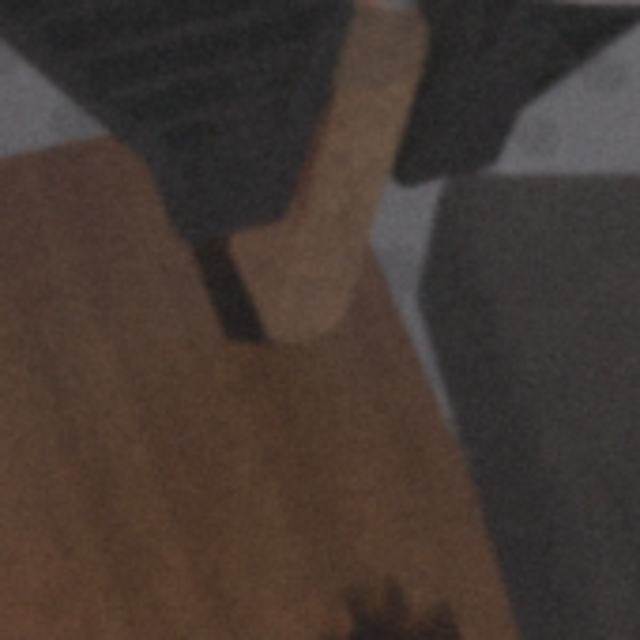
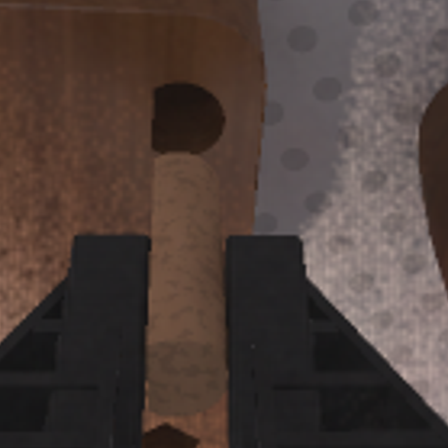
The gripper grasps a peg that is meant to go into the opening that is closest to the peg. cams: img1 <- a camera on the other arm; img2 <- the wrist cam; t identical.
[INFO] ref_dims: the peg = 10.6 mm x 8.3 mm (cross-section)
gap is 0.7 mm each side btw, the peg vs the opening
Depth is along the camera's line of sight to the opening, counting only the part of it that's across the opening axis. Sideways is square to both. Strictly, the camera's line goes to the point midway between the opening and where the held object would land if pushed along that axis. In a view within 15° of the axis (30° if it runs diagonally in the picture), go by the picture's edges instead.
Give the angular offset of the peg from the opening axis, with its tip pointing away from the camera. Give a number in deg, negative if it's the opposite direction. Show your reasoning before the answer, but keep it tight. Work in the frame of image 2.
If it were straight, the peg would be seen about 37° from end-on
It's seen about 34° from end-on
Its rear end leans 37 - 34 = 3° towards the camera, so its tip points away from the camera
=> 3
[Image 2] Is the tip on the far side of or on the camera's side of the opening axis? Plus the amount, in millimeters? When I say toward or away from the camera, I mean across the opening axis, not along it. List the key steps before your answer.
Image 2: tip at (178, 186), opening at (180, 120)
Image 1: tip at (284, 283), opening at (248, 278)
Let g be the gap along the axis, d the offset away from image 2's camera, and s the offset to the right in image 2
s ≈ -0.1 mm
In image 2 it looks 8.6 mm out along the axis: 0.54 g + 0.84 d = 8.6
In image 1 it looks 0.5 mm out along the axis: 0.5 g - 0.71 d + 0.5 s = 0.5
Solving: g = 8.2 mm, d = 5.0 mm
=> 5.0 mm to the far side
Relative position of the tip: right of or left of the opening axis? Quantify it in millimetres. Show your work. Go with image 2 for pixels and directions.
Tip at (178, 186), opening at (180, 120)
Gap along the axis ≈ 8.2 mm
Pushed straight in, it lands at (178, 151)
Its miss has a component of 0.8 px left
Scale that way ≈ 7.39 px/mm
Offset = 0.8 / 7.39 = 0.1 mm
=> 0.1 mm left
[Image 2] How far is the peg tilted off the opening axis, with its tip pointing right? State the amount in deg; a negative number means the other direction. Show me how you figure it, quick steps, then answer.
Tip at (178, 186)
30 mm back along its center line: (177, 346)
If it were straight, that would be at (174, 355)
The difference has a component of 2.1 px right
At about 9.49 px/mm, that's 2.1 / 9.49 = 0.2 mm
Its rear end leans asin(0.2 / 30) = 0° that way
=> 0
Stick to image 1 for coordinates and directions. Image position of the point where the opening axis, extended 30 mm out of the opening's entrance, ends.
(304, 87)
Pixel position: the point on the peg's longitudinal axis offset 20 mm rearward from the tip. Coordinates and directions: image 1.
(321, 144)
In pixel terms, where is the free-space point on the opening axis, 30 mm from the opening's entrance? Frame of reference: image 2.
(177, 268)
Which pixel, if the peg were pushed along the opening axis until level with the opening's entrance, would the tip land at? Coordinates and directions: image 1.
(269, 331)
